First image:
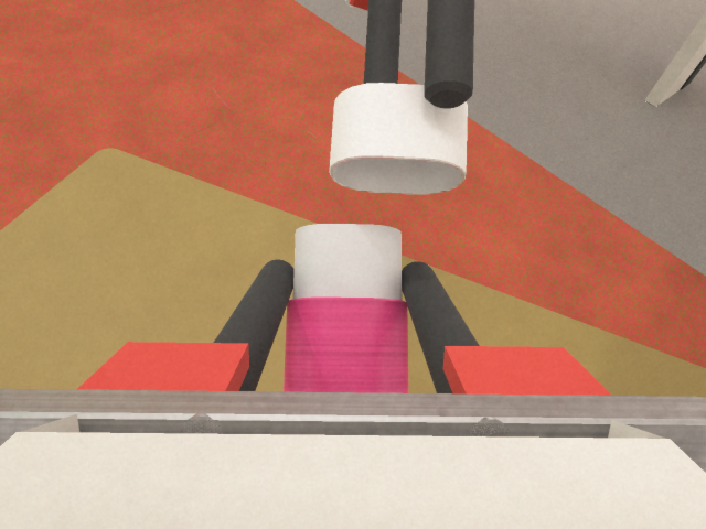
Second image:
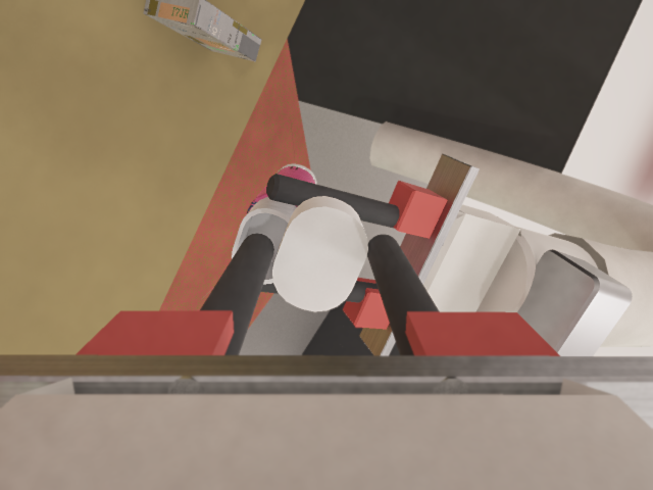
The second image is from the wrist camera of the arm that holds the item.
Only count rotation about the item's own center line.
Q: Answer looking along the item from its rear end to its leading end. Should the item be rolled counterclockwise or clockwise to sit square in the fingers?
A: counterclockwise
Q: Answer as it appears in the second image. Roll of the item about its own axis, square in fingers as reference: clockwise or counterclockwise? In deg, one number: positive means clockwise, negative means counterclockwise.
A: +21.5
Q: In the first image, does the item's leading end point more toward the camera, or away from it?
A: toward
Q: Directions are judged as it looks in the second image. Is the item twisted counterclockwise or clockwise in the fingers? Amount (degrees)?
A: clockwise, 21.5 degrees
